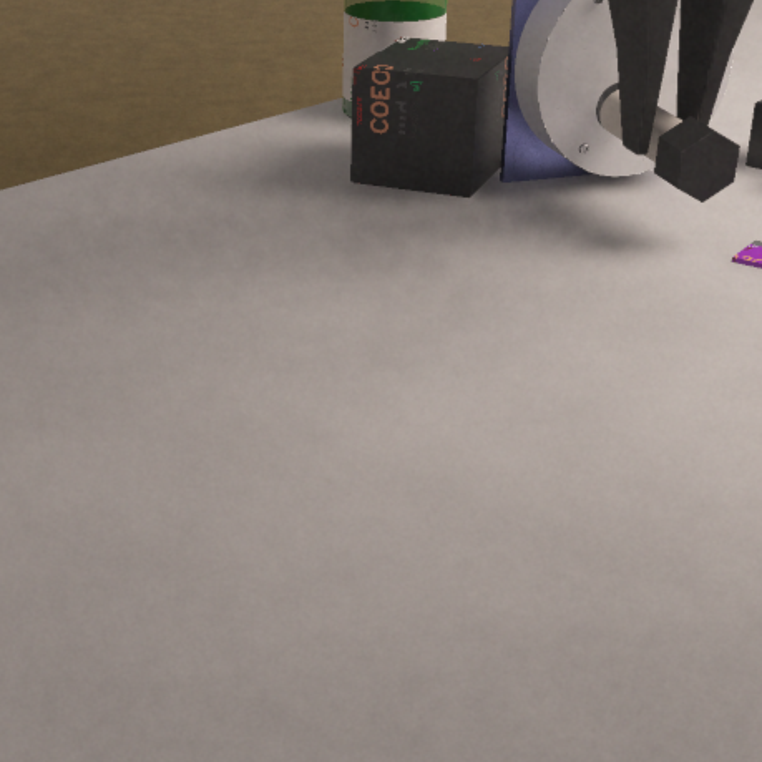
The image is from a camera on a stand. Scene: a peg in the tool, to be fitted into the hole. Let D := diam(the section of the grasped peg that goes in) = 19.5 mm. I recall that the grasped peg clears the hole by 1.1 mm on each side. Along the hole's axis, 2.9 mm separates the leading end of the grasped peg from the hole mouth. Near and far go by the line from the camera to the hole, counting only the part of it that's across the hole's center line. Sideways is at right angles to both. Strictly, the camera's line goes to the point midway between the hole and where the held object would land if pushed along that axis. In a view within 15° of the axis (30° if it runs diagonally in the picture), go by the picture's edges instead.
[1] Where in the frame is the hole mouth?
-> (619, 106)
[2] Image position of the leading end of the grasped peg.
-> (618, 110)
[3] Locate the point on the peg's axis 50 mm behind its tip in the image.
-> (675, 146)
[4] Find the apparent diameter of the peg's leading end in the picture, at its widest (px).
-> 38 px
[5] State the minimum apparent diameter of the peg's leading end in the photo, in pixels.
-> 30 px
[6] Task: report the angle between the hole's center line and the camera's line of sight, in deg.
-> 31.9°
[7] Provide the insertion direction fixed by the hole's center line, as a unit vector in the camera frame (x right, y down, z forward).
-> [-0.28, -0.47, 0.84]
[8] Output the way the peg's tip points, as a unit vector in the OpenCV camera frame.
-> [-0.28, -0.50, 0.82]
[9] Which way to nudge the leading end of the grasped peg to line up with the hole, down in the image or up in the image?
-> Up
